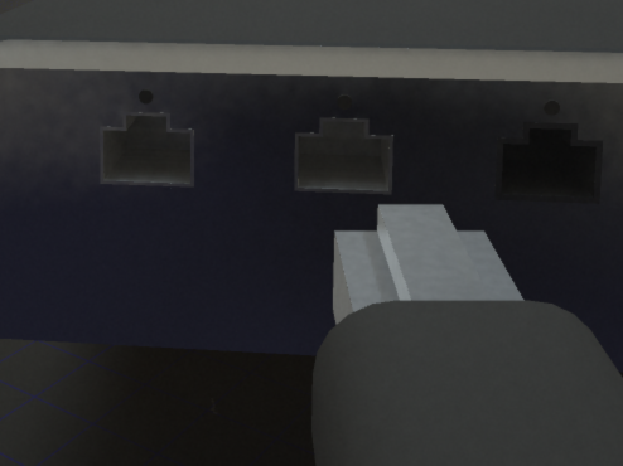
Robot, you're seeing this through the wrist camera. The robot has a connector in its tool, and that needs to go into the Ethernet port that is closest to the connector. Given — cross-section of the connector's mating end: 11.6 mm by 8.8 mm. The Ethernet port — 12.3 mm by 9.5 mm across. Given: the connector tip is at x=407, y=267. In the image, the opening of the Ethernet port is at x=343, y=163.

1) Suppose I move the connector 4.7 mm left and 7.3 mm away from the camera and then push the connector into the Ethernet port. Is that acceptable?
No. Tilt the connector's back end 4 degrees left and 6 degrees towards the camera, pivoting on its tip. Then make that move, and guide it straight in.
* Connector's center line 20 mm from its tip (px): x=475, y=455
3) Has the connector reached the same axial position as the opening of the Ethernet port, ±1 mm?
No
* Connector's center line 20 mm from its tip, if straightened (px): x=443, y=425
